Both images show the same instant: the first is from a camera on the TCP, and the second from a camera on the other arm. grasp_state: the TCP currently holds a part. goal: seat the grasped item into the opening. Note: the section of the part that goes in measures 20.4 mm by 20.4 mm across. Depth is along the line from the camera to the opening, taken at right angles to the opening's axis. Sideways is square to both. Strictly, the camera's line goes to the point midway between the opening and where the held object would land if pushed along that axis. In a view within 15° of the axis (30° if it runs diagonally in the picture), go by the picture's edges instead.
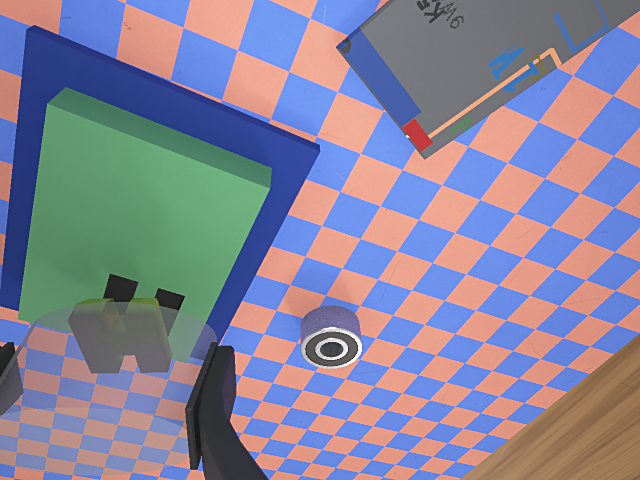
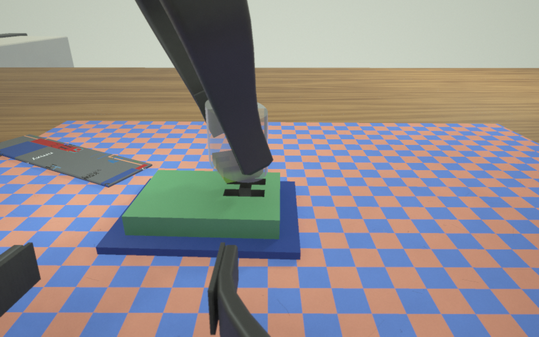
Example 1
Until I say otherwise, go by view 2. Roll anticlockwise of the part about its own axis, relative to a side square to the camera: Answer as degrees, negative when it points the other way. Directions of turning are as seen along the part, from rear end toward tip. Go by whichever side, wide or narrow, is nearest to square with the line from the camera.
+17.6

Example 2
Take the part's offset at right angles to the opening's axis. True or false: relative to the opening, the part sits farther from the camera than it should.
False

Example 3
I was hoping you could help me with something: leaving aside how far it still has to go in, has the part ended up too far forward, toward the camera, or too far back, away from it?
forward

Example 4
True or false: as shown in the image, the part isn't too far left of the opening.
False

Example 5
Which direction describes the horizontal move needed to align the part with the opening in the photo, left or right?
Right

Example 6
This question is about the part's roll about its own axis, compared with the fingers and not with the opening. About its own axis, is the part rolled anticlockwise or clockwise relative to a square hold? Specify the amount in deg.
0.0 deg

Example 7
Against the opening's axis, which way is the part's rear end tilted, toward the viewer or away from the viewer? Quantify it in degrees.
0.0 deg

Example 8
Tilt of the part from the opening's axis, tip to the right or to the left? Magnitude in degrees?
0.0 deg

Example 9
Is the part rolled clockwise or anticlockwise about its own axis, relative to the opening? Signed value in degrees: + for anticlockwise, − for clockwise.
+25.0

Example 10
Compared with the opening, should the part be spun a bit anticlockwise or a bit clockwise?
clockwise
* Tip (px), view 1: [130, 321]
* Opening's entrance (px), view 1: [139, 309]
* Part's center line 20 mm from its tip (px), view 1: [106, 384]
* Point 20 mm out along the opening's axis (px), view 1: [119, 366]
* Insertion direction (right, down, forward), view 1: [-0.02, -0.61, 0.80]
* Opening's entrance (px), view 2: [245, 186]
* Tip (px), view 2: [237, 173]
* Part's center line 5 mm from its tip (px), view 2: [237, 164]
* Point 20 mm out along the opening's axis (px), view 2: [244, 151]
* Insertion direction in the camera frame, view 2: [-0.01, 0.91, 0.41]
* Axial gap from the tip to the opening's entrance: 8.3 mm
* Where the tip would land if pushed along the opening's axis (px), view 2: [237, 187]
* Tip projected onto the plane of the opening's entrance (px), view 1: [138, 299]
